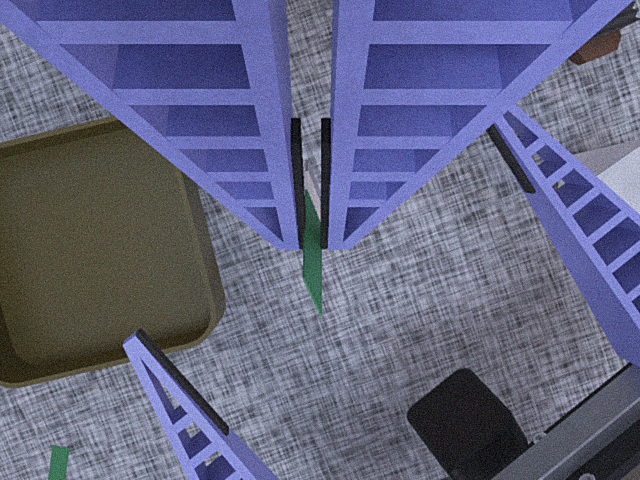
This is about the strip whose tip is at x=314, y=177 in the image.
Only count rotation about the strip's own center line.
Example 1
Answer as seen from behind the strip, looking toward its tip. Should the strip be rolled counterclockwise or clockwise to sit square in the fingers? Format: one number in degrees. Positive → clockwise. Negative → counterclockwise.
18
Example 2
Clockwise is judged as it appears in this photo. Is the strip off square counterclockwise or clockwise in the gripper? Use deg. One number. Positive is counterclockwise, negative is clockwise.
18
